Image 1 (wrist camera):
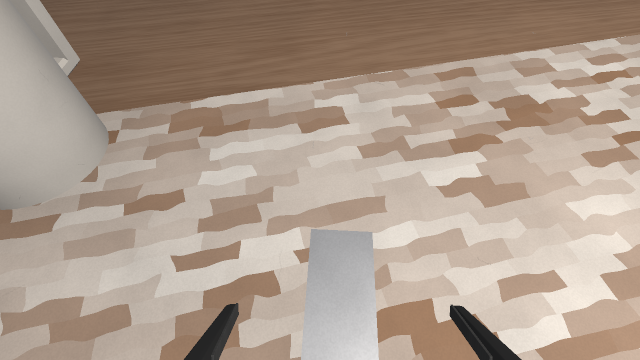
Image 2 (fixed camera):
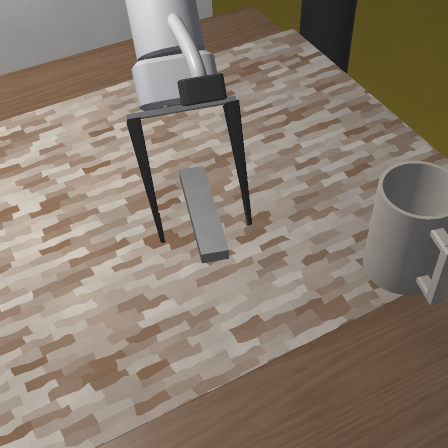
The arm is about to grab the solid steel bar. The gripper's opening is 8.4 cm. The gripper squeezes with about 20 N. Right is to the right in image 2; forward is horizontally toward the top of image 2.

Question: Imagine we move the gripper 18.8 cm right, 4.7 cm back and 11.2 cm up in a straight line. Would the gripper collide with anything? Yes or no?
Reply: Yes
